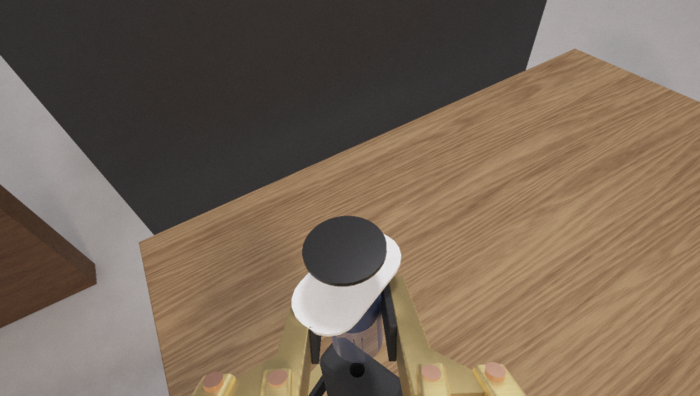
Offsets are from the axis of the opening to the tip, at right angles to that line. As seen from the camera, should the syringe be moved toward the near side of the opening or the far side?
near
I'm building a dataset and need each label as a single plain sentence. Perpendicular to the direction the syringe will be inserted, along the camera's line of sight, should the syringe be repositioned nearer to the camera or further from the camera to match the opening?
It should be repositioned nearer to the camera.
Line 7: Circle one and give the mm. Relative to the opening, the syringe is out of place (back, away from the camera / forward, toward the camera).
Back, away from the camera, 3.1 mm
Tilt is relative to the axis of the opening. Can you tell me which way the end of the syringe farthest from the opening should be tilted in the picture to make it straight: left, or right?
Right
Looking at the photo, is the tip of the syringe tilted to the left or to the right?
To the right.
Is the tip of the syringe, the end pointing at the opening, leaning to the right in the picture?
Yes
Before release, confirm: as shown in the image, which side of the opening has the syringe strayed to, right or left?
Right
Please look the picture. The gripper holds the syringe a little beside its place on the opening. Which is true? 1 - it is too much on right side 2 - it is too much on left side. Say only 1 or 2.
1
